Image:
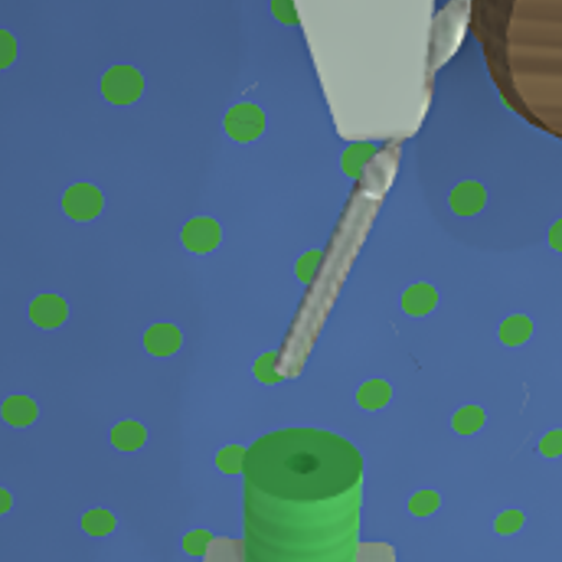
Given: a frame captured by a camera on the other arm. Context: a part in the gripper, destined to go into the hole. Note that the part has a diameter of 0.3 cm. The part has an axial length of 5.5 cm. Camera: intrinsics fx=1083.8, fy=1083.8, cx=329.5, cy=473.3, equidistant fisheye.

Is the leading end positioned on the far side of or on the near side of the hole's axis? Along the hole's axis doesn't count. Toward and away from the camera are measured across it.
Far side
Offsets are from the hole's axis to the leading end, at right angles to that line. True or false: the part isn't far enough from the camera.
False
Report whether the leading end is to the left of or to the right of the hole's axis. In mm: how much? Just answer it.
Left, 2 mm
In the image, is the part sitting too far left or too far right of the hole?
Left
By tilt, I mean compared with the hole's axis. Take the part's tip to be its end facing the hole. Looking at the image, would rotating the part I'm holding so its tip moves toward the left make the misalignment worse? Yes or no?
Yes
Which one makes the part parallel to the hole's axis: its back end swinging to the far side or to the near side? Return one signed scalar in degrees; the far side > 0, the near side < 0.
12
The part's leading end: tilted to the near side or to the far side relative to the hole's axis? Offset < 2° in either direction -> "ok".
Far side
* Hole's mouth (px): (302, 462)
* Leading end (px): (285, 368)
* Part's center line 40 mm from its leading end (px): (438, 46)
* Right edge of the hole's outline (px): (319, 463)
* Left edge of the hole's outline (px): (286, 462)
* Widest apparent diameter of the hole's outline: 33 px
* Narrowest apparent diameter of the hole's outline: 20 px
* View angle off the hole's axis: 52°
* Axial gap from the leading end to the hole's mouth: 11 mm
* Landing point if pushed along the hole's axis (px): (284, 452)
